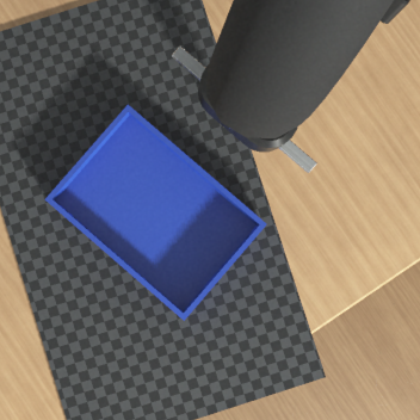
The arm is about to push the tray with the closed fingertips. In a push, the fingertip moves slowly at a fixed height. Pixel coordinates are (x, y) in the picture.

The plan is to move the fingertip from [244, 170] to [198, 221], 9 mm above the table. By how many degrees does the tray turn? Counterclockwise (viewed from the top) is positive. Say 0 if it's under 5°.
-15
